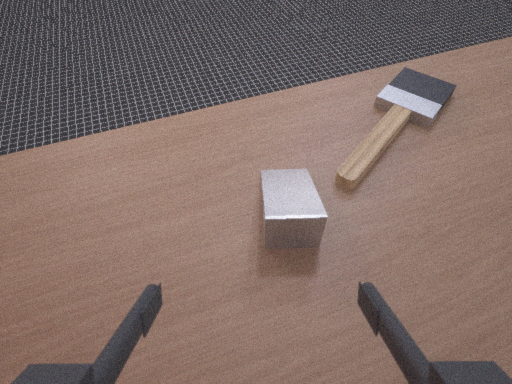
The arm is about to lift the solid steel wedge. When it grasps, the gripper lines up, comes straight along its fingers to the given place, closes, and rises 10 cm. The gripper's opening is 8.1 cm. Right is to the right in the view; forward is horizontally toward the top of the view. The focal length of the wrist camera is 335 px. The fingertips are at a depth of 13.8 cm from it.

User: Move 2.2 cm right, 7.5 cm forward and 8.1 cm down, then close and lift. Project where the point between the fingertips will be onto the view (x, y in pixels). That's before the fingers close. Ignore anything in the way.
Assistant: (288, 237)

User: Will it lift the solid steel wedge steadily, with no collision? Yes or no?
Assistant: Yes

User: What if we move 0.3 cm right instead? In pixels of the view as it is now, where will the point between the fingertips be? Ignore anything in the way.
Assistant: (266, 293)

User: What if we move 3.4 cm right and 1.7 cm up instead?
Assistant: (350, 274)

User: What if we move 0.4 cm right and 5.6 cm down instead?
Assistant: (266, 333)

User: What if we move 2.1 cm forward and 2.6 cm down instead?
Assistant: (259, 273)

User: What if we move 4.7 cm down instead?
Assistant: (260, 328)

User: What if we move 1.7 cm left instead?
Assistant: (218, 293)

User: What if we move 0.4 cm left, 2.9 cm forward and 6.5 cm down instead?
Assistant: (252, 288)

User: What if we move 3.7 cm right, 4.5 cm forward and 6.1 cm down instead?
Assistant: (316, 262)
